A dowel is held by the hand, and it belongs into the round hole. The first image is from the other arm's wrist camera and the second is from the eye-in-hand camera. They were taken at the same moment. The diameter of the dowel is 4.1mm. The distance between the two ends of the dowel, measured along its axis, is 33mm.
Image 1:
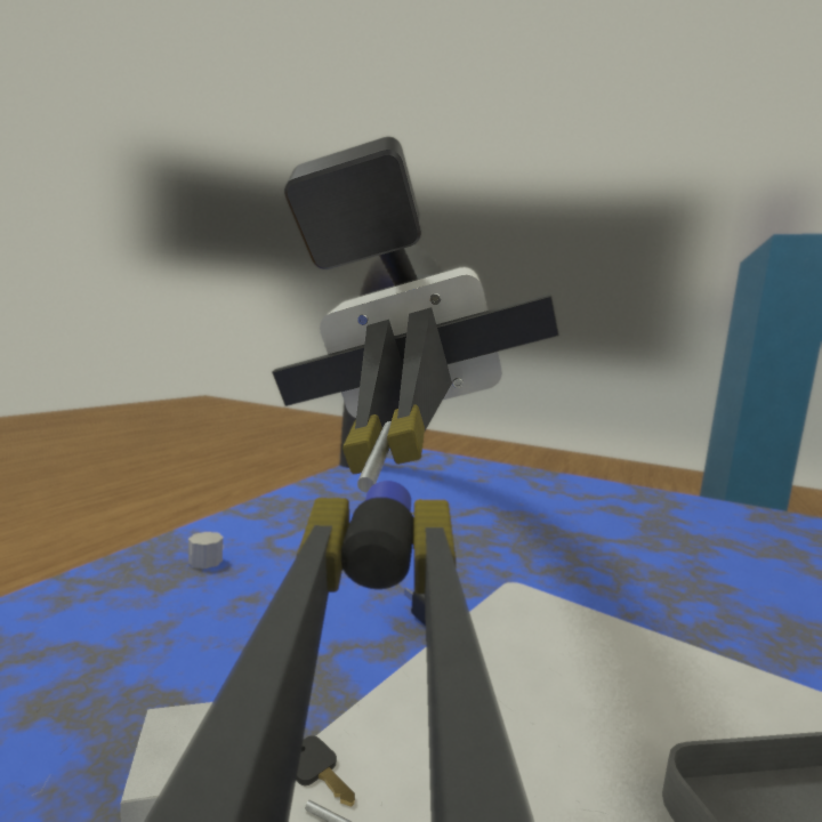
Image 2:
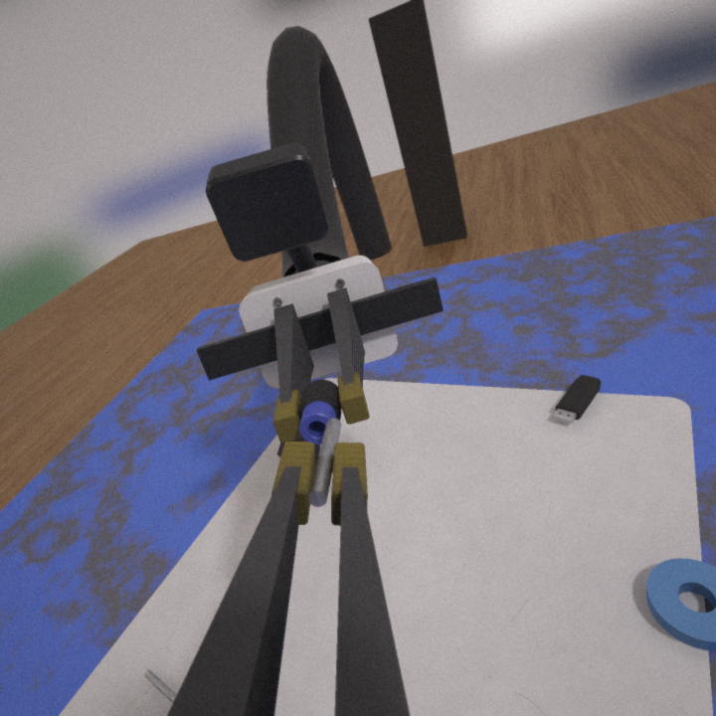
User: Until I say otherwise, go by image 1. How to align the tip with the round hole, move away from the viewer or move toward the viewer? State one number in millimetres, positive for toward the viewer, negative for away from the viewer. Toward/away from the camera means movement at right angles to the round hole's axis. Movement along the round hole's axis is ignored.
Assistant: -0.3

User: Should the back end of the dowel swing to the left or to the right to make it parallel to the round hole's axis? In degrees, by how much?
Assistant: left, 3°

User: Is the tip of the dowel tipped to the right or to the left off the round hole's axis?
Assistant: left

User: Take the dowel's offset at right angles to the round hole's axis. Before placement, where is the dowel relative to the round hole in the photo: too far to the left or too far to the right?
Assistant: It's too far to the left.

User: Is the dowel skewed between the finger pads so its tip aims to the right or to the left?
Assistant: left

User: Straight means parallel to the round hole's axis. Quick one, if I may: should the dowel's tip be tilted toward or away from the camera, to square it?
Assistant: Toward

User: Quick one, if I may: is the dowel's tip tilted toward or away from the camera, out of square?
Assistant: Away

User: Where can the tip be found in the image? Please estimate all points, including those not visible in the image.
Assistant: (365, 484)

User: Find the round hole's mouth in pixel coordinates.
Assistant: (389, 500)

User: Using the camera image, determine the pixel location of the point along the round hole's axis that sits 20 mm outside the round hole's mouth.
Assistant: (398, 461)

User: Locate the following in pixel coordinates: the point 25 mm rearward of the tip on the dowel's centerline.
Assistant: (385, 440)

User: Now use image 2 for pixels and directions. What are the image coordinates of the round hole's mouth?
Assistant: (317, 429)

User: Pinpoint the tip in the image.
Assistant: (334, 424)

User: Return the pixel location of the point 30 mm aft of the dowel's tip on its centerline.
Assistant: (319, 489)

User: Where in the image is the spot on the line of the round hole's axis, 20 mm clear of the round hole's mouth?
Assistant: (310, 468)

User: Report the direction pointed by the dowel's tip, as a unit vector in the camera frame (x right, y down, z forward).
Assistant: [0.07, -0.35, 0.94]

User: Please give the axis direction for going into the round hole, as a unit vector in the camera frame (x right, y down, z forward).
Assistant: [0.01, -0.35, 0.94]

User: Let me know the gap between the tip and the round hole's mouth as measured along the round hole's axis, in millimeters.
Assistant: 3.1 mm

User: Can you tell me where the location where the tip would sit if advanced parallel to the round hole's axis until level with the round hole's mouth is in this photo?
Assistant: (334, 419)

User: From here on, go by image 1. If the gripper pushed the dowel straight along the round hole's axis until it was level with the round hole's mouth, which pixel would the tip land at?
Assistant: (363, 491)

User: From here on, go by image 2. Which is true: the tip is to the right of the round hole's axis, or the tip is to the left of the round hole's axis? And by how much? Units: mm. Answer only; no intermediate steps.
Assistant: right, 4.6 mm

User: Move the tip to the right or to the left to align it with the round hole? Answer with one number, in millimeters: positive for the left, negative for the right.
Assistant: 4.6
